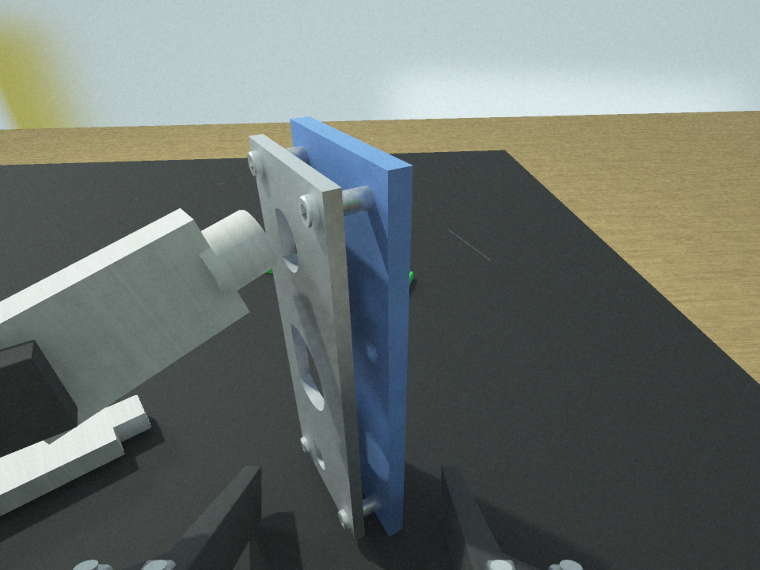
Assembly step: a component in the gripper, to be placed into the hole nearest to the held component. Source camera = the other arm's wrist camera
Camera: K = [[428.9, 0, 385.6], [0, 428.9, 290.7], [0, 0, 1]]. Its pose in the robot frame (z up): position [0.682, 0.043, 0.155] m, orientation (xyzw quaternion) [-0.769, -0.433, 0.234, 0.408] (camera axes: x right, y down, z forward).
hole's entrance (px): (285, 241)
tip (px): (259, 237)
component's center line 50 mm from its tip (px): (54, 359)
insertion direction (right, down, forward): [0.86, -0.29, 0.43]
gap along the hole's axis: 5 mm
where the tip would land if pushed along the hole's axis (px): (278, 232)
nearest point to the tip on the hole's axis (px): (265, 246)
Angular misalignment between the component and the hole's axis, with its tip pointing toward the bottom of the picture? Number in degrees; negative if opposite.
-17
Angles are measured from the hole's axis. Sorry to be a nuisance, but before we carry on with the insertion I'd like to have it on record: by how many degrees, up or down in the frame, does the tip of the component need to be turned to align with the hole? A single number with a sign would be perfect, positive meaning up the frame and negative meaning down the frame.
-17°
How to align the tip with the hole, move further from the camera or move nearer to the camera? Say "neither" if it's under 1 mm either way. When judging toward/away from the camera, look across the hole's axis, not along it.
nearer
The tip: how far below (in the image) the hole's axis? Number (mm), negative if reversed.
-2
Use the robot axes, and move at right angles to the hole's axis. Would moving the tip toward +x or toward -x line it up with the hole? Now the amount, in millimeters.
+x, 5 mm
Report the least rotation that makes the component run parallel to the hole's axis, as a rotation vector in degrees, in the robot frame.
[-14, 0, -9]
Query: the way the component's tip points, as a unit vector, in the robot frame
[-0.15, 0.96, 0.24]
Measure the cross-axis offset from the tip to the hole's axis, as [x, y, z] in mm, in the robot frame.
[4.7, 0.0, -0.3]
